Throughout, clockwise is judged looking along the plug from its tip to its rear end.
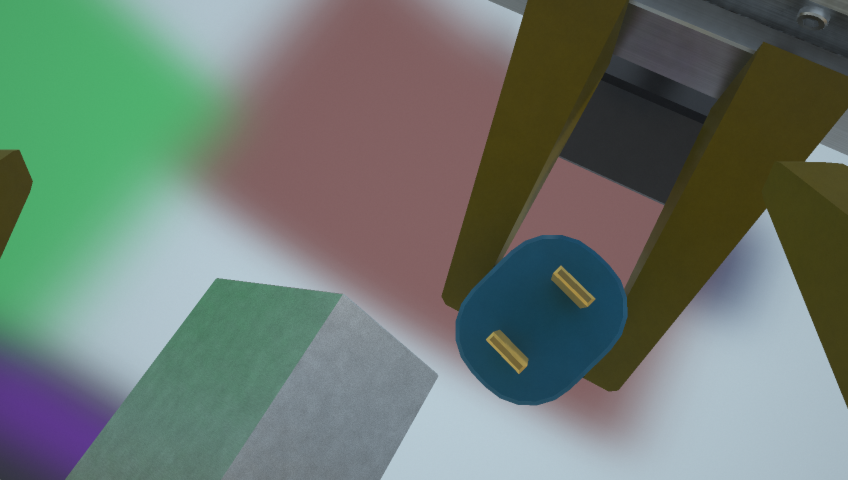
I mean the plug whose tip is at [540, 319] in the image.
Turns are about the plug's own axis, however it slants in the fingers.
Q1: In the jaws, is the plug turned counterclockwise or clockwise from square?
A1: Clockwise
